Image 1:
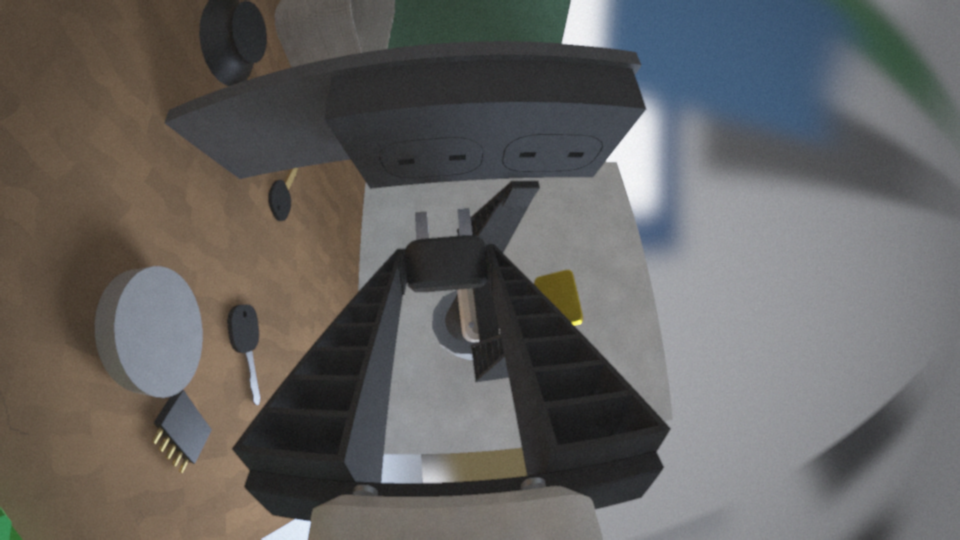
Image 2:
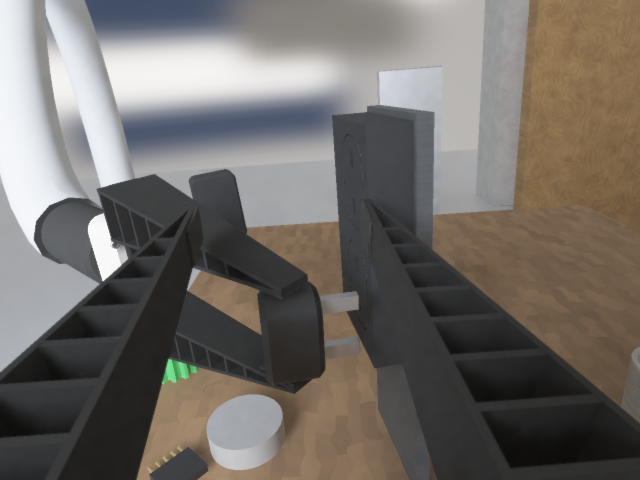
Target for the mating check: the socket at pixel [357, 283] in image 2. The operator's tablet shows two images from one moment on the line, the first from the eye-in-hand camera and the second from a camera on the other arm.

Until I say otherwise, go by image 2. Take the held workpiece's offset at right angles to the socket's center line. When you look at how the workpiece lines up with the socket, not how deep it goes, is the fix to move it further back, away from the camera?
Yes

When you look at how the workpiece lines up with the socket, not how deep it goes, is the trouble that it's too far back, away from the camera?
No

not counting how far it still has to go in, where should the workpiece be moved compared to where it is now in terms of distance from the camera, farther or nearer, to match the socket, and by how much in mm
farther, 34.6 mm

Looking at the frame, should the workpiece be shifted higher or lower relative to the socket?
Higher

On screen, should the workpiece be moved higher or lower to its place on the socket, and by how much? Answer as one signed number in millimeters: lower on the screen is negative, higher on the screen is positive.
+17.6 mm

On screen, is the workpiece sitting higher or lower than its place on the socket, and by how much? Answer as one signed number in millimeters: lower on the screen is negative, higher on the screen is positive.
-17.6 mm
